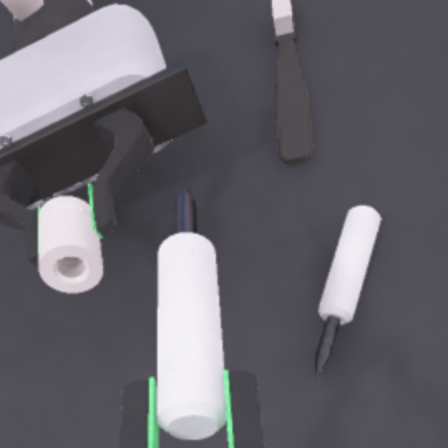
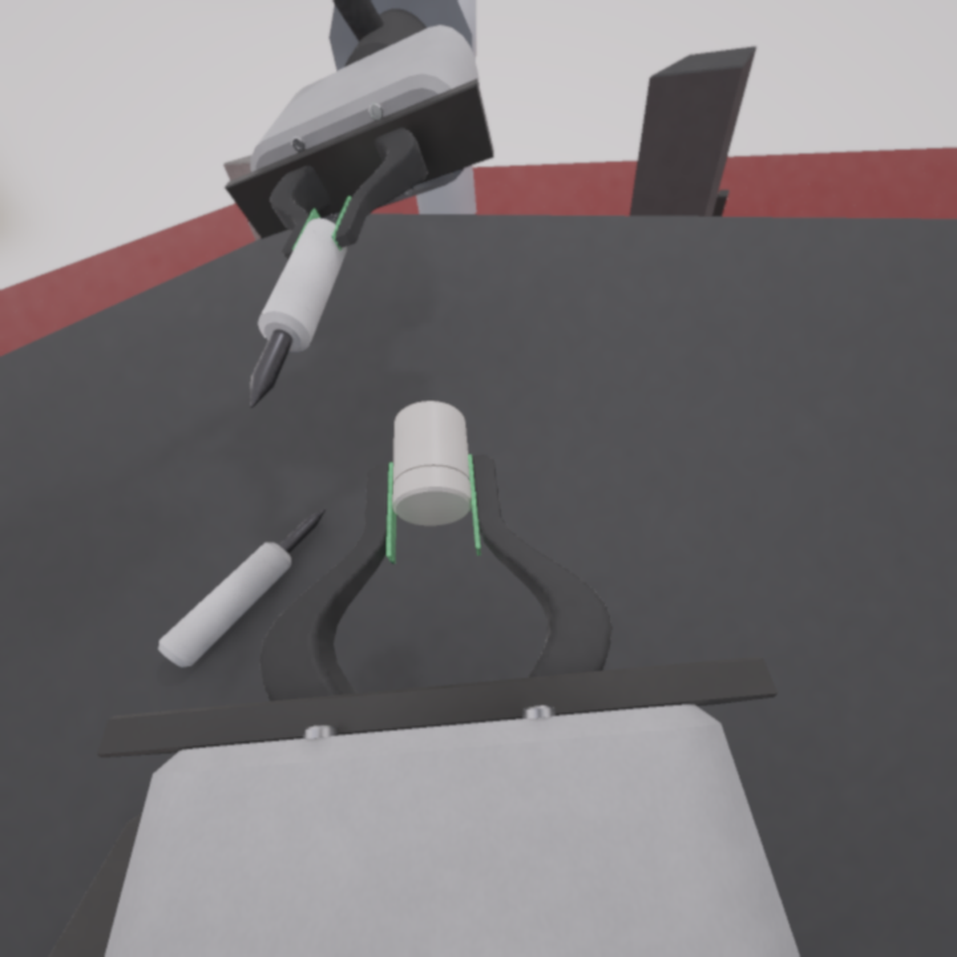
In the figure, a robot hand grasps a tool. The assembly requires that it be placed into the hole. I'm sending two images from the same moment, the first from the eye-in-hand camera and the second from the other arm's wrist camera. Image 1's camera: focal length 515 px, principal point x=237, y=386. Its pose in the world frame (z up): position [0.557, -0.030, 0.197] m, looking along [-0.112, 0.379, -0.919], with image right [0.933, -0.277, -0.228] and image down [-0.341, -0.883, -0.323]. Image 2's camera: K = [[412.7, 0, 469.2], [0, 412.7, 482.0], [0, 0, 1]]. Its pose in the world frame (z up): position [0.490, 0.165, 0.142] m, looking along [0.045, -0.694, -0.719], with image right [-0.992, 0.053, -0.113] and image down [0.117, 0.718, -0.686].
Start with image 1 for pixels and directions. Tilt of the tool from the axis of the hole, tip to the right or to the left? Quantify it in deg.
Right, 8°
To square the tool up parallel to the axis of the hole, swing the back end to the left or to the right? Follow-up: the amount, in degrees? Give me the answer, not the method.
Right, 8°
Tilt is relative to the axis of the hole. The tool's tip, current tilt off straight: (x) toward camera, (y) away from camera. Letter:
x
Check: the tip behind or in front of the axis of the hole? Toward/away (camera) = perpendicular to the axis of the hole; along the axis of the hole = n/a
In front
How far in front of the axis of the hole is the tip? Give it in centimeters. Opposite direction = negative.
2.66
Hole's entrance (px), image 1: x=71, y=270
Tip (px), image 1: x=184, y=186
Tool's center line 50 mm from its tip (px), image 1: x=189, y=325
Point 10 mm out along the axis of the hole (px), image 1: x=72, y=292
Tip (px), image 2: x=251, y=406
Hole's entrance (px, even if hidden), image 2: x=430, y=425
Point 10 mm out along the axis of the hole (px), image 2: x=429, y=398
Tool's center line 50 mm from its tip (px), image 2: x=306, y=284
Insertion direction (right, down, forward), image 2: [0.08, 0.85, -0.52]
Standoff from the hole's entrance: 0.22 cm
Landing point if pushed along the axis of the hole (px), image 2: x=249, y=413
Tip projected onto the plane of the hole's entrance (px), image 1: x=183, y=181
